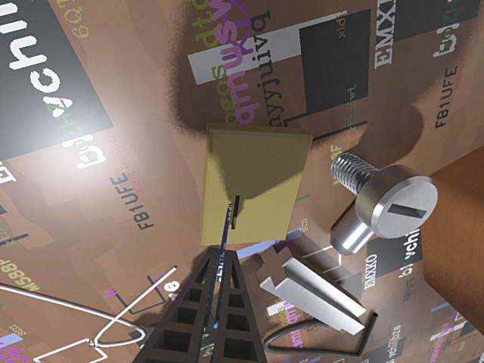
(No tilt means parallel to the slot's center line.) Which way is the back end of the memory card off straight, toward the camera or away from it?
Toward the camera, by 7°.
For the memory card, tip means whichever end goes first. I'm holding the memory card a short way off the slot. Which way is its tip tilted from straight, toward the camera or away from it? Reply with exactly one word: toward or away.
away
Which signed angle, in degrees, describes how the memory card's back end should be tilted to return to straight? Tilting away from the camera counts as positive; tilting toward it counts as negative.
+7°
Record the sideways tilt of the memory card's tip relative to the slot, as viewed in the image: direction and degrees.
Right, 15°
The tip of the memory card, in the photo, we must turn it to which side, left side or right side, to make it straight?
left
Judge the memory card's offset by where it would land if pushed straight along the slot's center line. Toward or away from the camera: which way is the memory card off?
Toward the camera
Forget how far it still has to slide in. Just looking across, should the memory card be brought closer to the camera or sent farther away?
farther away
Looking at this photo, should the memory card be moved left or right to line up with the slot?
It should be moved right.
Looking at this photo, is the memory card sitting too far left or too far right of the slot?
It's sitting too far left.
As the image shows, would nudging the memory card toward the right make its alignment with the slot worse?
No
